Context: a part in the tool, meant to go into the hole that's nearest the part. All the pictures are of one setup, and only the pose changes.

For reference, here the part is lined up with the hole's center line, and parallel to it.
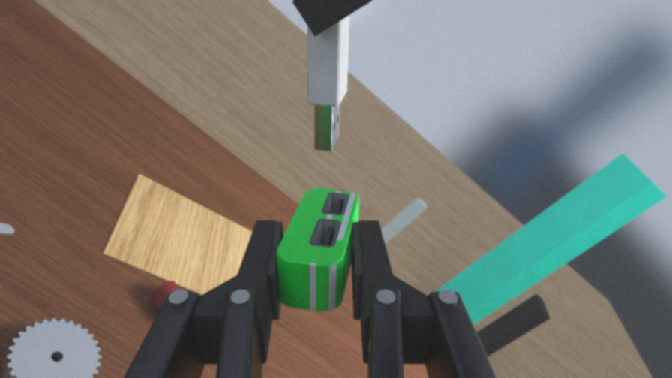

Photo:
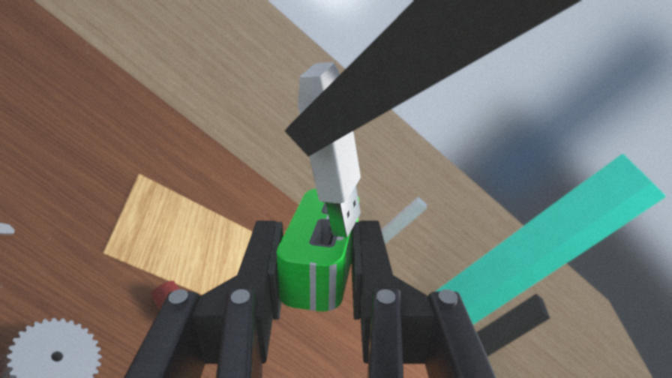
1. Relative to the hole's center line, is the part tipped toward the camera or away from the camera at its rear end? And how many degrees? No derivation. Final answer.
4 degrees toward

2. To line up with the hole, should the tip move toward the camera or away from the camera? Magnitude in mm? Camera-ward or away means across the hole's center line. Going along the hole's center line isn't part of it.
0.4 mm away

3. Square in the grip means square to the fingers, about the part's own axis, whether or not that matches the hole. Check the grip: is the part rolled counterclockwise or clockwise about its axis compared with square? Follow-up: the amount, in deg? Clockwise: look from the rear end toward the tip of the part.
0 degrees

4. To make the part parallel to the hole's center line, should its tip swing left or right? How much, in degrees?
11 degrees left

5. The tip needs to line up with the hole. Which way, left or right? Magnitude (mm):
6.1 mm left
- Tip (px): (347, 224)
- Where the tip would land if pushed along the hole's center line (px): (346, 233)
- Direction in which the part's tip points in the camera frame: [0.17, 0.84, 0.52]
